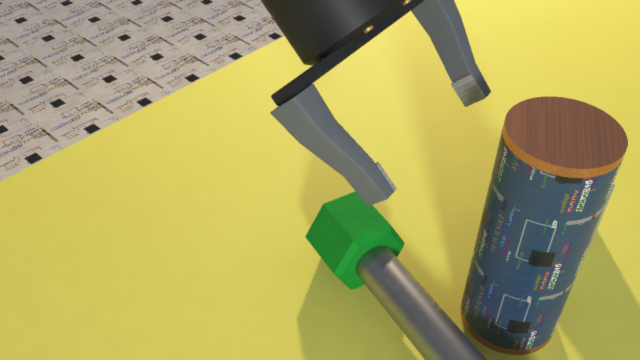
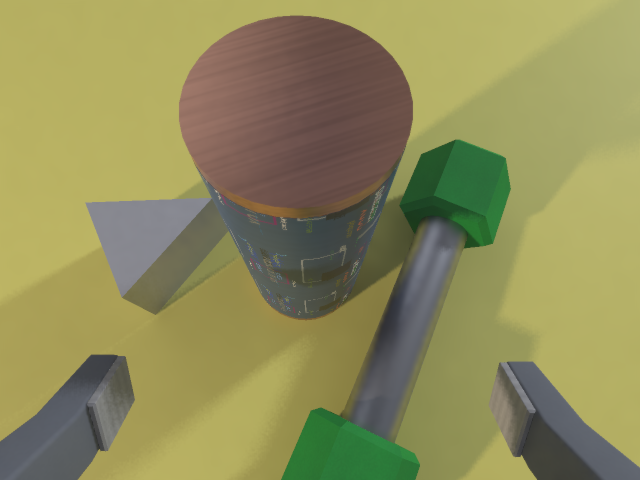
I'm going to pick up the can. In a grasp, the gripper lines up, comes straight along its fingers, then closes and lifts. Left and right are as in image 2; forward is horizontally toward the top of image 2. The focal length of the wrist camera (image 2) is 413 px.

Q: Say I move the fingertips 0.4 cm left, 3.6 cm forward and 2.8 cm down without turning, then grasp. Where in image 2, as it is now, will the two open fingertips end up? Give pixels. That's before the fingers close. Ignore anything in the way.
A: (169, 270) and (433, 275)

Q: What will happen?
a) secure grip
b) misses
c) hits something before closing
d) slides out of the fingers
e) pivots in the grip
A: d

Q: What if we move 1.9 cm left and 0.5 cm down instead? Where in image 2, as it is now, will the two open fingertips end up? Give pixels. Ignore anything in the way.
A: (65, 379) and (413, 385)
